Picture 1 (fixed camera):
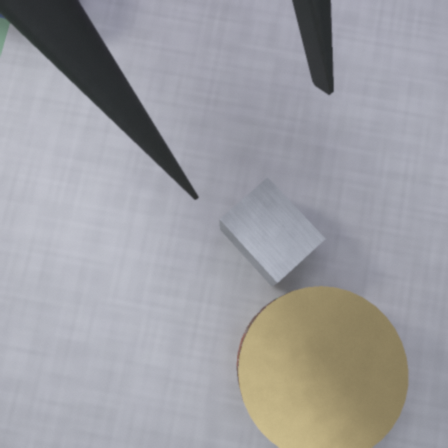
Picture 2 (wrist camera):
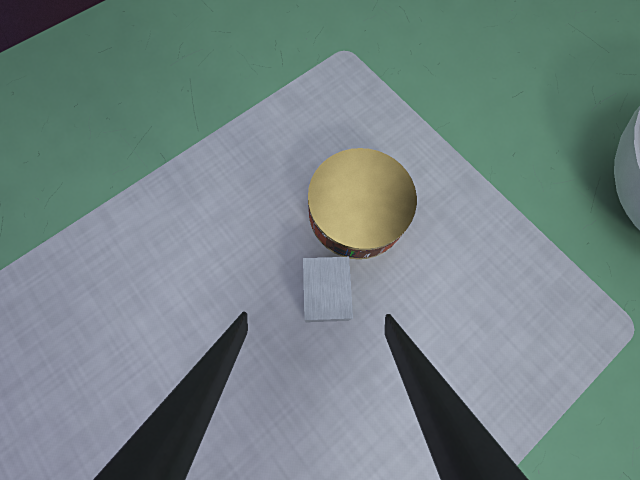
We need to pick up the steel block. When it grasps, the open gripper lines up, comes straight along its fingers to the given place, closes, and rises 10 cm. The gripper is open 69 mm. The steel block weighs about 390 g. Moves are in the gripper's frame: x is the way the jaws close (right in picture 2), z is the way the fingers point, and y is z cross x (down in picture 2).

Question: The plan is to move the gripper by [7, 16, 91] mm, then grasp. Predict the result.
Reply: It's held firmly, and lifts cleanly.

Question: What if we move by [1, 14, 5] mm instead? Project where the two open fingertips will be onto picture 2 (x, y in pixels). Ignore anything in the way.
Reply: [252, 341] and [382, 343]

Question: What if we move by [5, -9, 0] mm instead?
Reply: [256, 304] and [395, 306]

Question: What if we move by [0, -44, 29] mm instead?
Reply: [256, 225] and [379, 227]

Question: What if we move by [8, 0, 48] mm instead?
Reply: [275, 286] and [382, 288]

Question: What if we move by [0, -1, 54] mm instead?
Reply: [264, 281] and [369, 283]

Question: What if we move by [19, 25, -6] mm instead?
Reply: [284, 374] and [421, 375]

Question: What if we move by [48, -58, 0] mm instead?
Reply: [347, 209] and [495, 211]
